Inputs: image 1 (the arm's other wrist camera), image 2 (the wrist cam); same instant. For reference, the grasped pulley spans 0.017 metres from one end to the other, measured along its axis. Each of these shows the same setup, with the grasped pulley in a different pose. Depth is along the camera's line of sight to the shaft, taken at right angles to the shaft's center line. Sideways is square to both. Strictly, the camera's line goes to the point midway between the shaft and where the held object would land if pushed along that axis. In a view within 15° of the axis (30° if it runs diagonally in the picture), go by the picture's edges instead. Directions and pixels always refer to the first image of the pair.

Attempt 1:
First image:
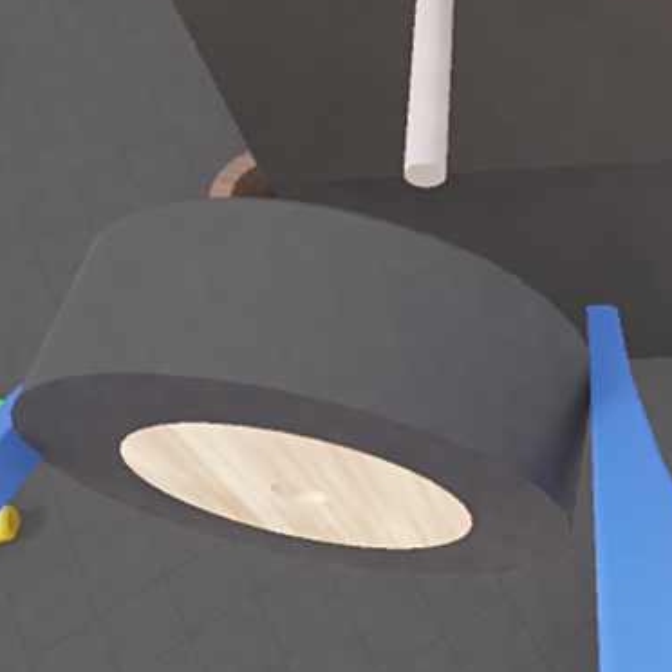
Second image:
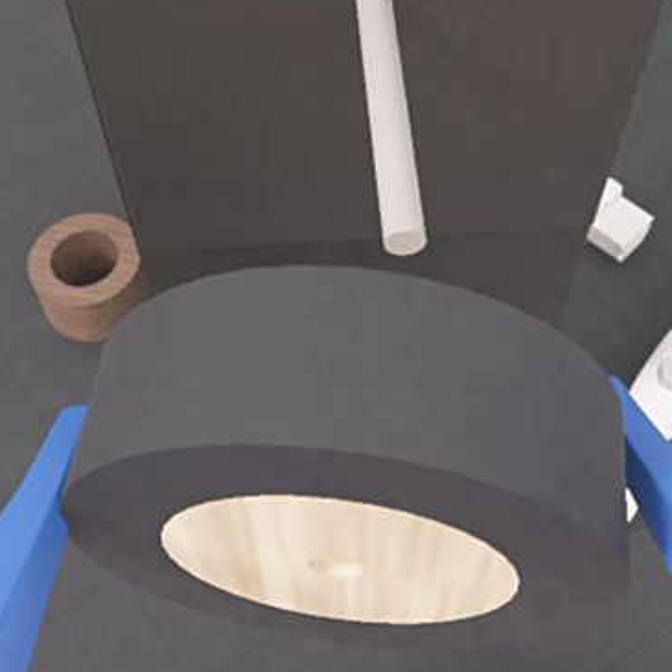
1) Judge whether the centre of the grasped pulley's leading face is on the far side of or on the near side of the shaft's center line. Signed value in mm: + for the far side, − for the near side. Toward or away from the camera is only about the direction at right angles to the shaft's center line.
1.7
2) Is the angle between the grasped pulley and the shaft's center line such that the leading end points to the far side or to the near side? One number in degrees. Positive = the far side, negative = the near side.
-2
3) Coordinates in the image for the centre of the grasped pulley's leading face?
[347, 335]
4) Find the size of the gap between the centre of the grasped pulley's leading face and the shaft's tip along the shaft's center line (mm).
20.7 mm

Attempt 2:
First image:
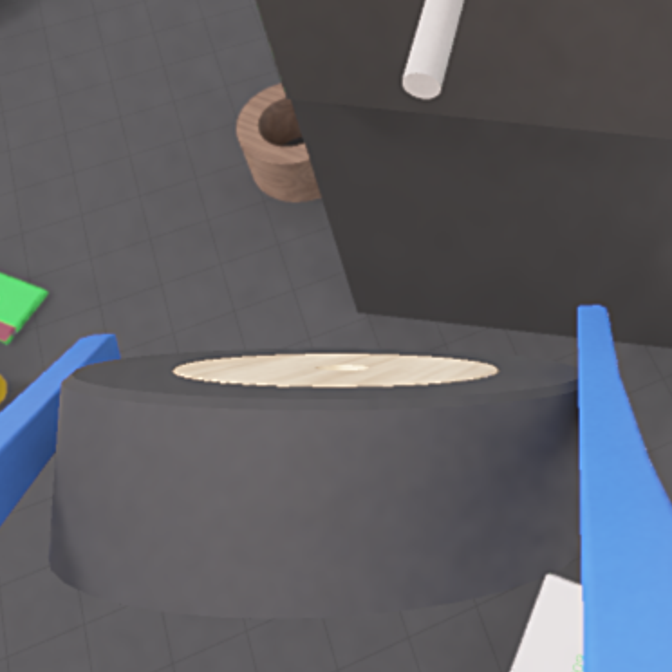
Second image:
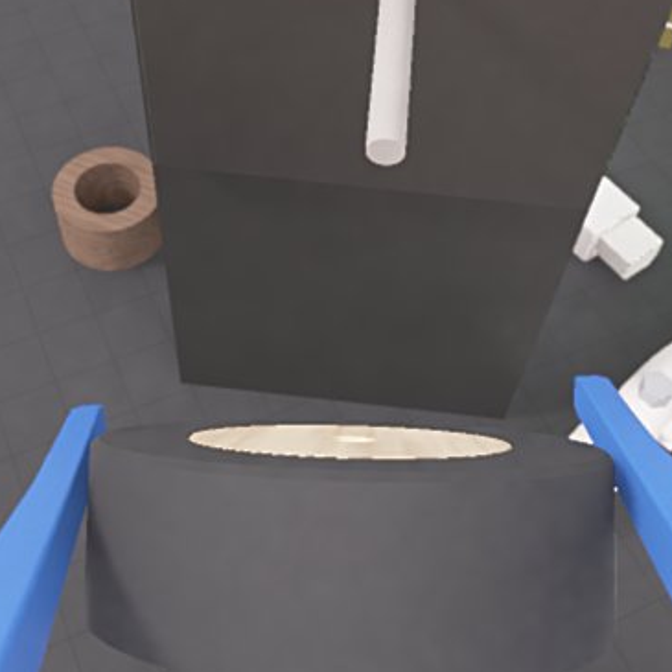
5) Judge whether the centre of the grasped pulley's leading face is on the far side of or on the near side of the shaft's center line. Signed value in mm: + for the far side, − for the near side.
4.0
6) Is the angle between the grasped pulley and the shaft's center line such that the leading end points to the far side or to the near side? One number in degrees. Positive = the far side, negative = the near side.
-29
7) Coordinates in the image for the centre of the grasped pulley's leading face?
[342, 367]
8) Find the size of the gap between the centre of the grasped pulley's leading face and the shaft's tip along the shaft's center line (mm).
37.6 mm

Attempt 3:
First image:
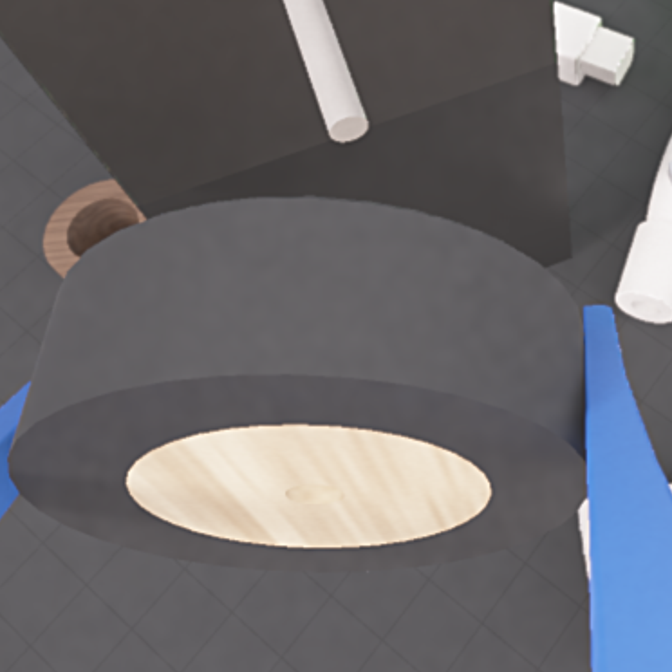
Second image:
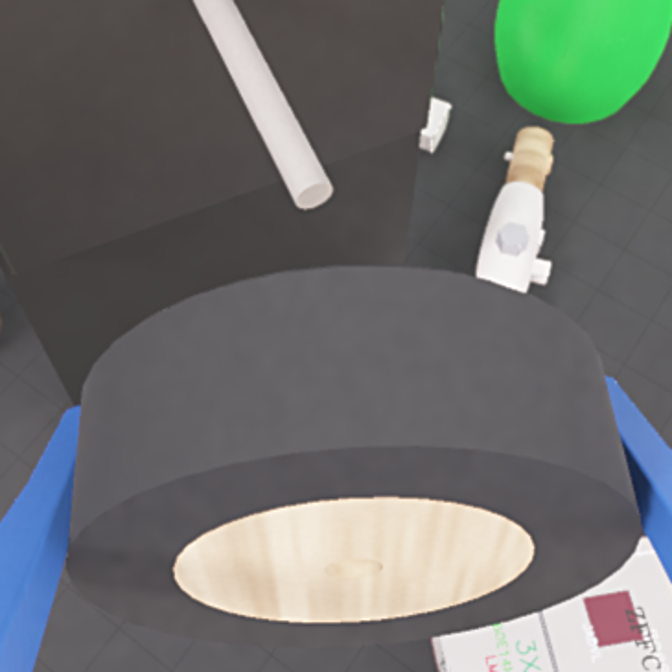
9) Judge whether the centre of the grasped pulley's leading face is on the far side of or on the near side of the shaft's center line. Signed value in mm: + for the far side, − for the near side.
-2.9
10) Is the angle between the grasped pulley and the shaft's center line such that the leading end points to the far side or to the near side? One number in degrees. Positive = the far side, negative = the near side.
4
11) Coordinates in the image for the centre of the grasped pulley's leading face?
[333, 336]
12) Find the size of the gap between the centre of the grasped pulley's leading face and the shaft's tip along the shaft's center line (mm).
28.0 mm

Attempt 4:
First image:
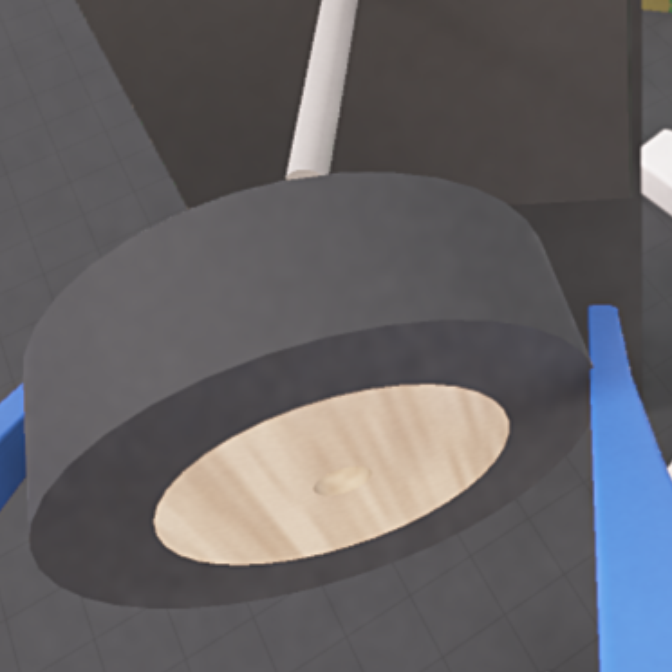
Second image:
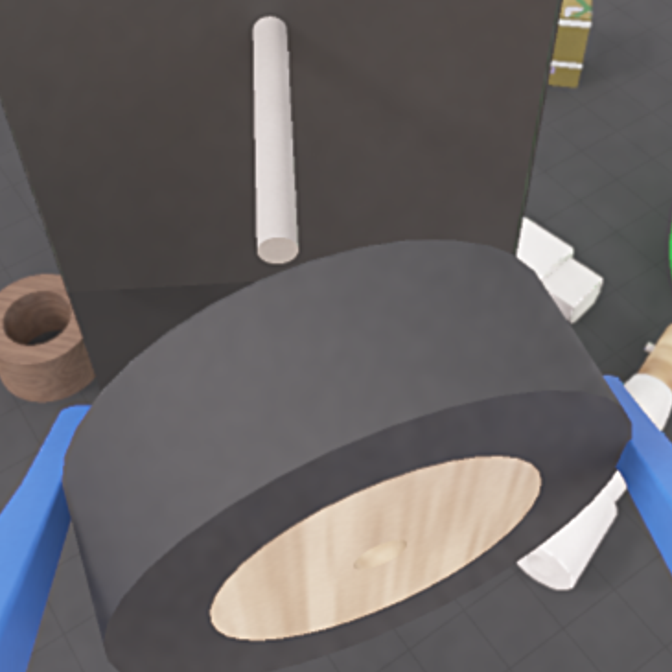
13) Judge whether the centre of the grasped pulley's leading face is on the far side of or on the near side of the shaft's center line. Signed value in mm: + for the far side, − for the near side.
-1.5
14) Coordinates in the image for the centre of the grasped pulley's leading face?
[308, 335]
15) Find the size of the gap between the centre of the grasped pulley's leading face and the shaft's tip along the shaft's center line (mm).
22.3 mm

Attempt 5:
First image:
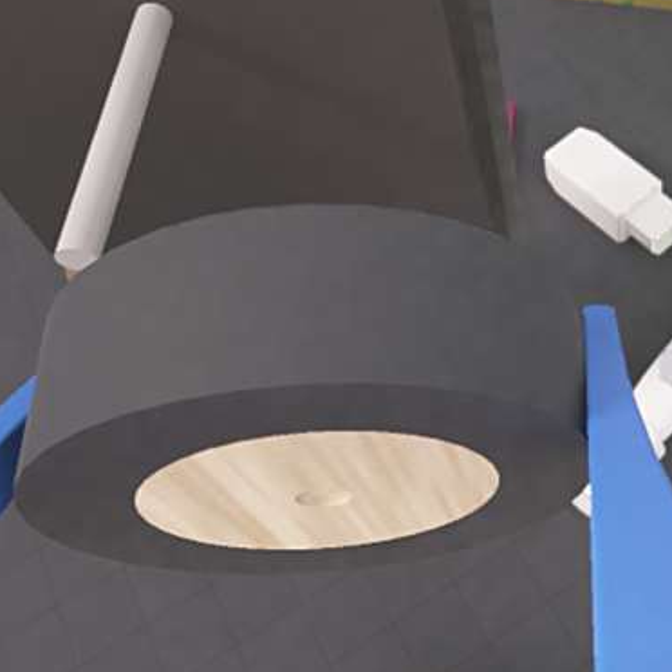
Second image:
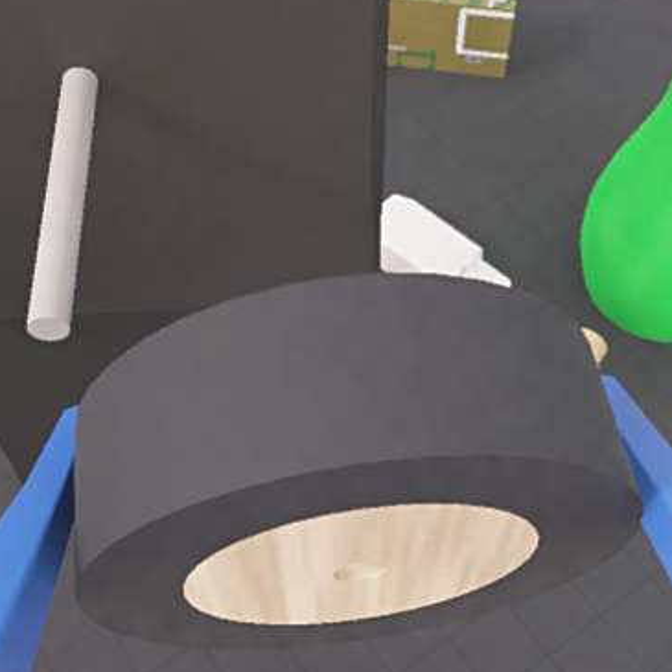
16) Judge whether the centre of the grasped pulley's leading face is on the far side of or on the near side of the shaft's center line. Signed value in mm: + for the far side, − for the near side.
-17.9
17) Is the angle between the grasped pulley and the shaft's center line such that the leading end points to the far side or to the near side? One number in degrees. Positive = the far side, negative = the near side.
-1
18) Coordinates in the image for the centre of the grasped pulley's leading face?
[327, 338]
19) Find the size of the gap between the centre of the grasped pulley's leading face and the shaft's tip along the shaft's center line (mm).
15.2 mm
